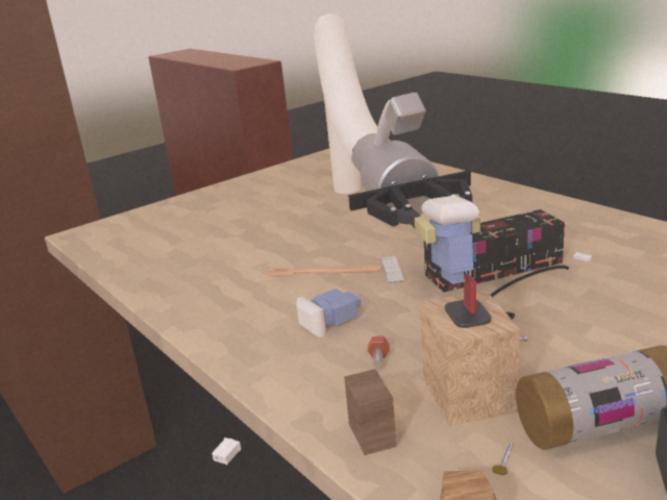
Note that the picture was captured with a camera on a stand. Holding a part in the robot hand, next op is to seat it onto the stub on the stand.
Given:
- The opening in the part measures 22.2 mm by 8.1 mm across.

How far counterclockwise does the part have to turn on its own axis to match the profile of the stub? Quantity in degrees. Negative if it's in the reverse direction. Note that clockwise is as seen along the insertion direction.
-3.8

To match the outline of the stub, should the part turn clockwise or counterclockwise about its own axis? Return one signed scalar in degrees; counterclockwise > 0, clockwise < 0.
-3.8

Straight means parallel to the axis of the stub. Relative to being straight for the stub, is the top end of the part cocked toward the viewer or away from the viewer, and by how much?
Away from the viewer, 8.9°

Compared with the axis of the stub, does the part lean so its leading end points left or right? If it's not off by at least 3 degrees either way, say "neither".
neither

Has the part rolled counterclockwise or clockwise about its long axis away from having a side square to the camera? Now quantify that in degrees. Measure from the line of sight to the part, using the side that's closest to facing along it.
Counterclockwise, 22.3 degrees
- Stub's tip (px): (469, 277)
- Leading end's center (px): (452, 279)
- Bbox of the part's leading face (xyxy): [441, 274, 464, 284]
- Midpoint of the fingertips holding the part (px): (453, 230)
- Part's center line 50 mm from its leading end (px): (450, 226)
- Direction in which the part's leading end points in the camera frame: [0.09, 0.96, 0.27]
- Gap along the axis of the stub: 2.3 mm
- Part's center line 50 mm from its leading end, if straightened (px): (451, 229)
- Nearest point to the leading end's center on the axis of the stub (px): (469, 275)
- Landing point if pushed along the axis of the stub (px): (452, 281)
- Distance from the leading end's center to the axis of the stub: 16.7 mm
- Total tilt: 9.0 degrees
